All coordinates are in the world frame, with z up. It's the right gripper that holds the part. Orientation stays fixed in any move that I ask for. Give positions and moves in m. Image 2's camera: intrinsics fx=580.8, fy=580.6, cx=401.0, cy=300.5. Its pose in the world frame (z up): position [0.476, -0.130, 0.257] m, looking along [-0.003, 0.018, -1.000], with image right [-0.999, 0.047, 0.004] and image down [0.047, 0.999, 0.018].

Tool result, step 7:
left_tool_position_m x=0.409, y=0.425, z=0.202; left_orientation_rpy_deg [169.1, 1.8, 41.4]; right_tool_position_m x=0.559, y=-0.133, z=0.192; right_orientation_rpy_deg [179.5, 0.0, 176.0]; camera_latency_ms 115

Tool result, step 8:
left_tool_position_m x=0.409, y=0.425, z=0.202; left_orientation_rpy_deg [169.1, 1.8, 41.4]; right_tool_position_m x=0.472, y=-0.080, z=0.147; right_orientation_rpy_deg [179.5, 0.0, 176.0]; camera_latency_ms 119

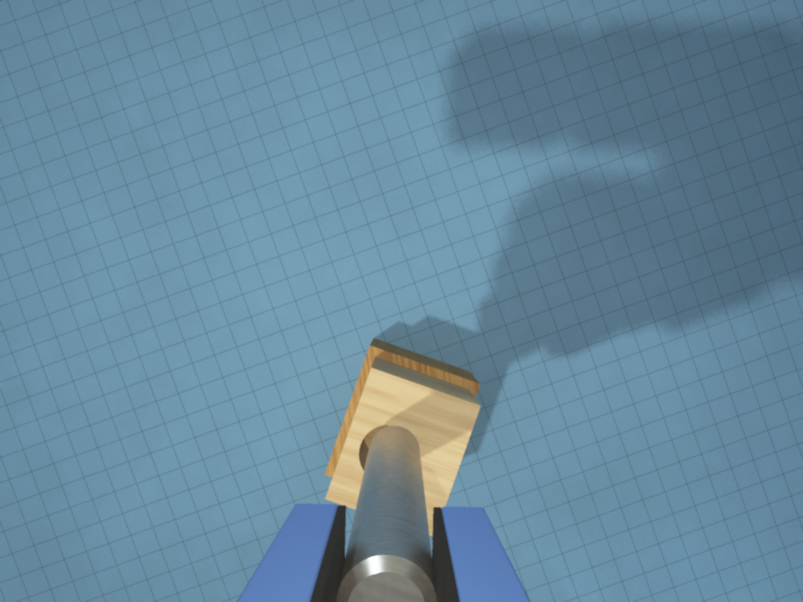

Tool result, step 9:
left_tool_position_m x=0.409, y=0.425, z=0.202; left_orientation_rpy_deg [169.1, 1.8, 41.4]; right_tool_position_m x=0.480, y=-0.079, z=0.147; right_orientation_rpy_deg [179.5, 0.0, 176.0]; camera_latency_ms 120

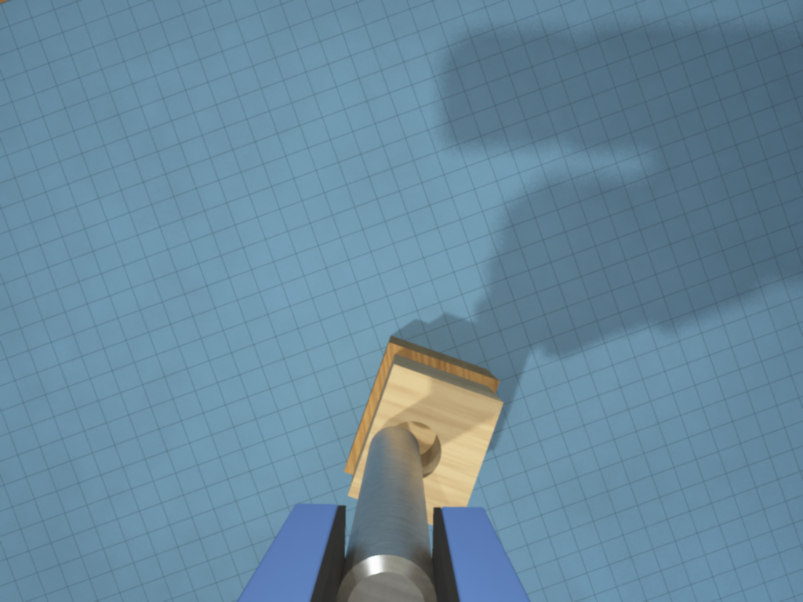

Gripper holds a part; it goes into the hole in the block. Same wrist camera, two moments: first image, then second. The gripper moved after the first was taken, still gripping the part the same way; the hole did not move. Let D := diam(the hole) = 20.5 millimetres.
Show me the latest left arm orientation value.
[169.1, 1.8, 41.4]
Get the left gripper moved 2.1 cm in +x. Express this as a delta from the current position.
x=0.021, y=0.000, z=0.000
